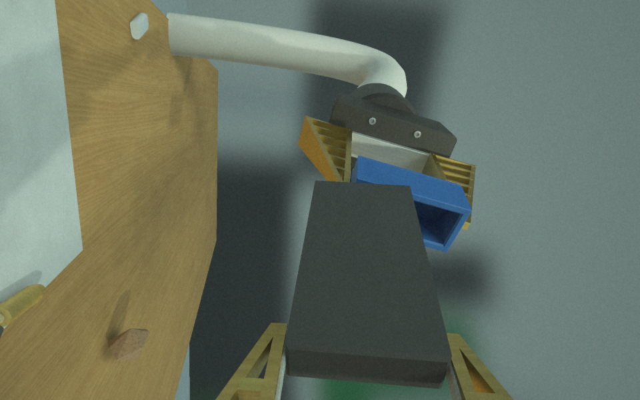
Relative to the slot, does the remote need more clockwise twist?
Yes.

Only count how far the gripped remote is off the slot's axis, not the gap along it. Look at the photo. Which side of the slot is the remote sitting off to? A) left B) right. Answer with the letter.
A

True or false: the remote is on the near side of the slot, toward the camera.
True

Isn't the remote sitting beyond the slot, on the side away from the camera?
No

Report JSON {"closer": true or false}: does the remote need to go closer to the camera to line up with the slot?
{"closer": false}
